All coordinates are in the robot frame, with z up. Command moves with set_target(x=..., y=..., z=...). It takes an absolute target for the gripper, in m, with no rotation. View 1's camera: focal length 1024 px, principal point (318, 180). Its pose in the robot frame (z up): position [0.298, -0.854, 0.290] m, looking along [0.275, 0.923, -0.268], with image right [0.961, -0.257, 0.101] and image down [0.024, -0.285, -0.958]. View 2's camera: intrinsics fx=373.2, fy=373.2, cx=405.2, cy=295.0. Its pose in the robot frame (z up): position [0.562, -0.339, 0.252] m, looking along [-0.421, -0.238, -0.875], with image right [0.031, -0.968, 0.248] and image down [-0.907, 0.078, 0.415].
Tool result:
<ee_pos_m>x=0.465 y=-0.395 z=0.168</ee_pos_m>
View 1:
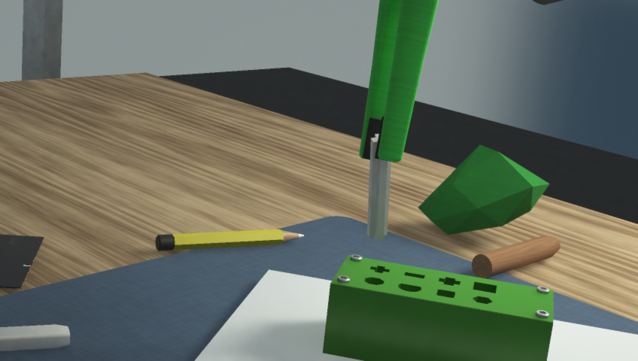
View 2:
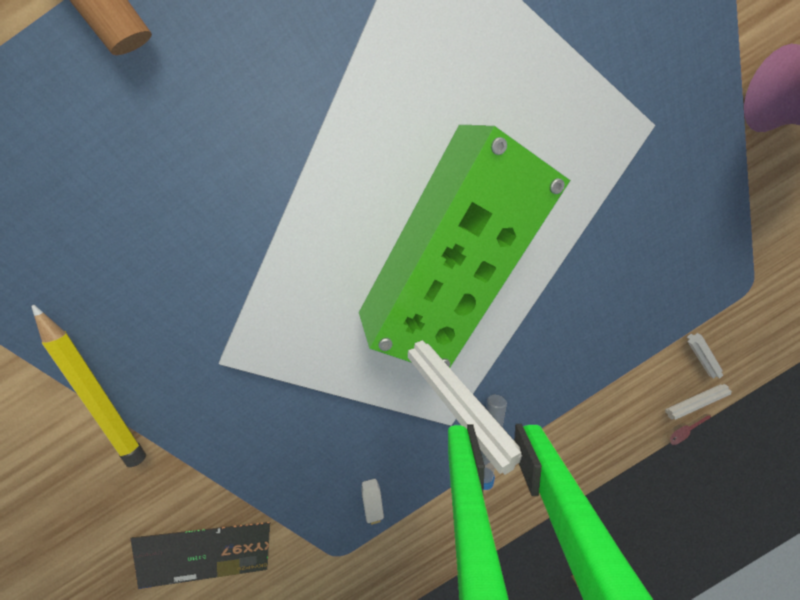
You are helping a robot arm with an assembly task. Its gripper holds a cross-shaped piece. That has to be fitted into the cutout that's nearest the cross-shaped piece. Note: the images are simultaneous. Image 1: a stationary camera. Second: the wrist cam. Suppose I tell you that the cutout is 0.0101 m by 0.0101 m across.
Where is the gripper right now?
x=0.465 y=-0.395 z=0.168
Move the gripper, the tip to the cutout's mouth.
set_target(x=0.468, y=-0.398, z=0.150)
